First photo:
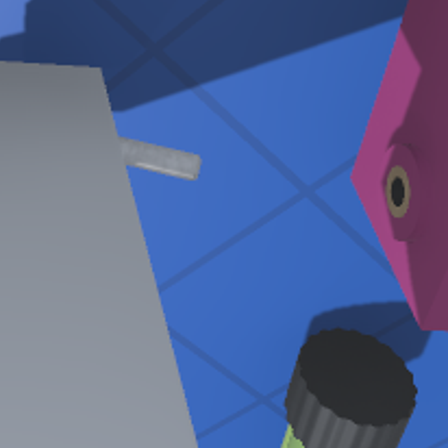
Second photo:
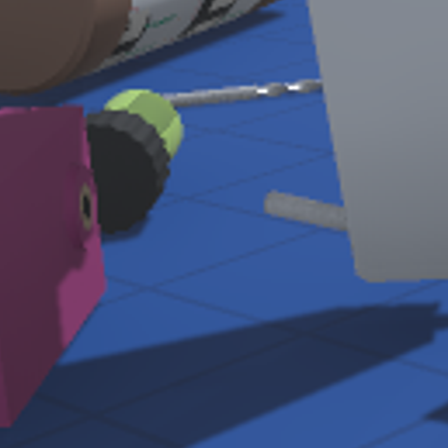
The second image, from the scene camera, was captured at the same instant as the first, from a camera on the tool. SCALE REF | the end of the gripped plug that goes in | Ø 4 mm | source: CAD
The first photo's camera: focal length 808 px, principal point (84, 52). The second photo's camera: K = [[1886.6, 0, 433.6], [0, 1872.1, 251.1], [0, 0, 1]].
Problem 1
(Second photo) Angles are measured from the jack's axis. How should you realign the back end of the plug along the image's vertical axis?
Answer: Tilt it up
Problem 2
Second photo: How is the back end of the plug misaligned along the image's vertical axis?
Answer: Tilted down
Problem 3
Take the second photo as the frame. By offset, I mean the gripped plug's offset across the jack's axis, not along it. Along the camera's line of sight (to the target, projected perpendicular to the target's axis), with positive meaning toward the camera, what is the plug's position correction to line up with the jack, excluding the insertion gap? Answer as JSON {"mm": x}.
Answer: {"mm": -2.1}
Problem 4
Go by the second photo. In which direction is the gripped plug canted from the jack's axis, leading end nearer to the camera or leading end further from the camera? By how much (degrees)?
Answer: Nearer, 4°
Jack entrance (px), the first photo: (397, 191)
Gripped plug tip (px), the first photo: (199, 168)
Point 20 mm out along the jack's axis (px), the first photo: (270, 184)
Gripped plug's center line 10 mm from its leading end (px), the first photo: (134, 153)
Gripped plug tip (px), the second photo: (265, 201)
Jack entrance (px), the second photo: (86, 206)
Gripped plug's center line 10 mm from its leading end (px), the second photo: (323, 214)
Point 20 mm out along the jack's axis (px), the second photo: (201, 200)
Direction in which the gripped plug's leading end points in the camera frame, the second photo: [-0.98, -0.22, -0.01]
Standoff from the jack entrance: 31.2 mm
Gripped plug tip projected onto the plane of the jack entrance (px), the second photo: (83, 210)
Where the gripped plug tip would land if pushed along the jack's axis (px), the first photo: (401, 180)
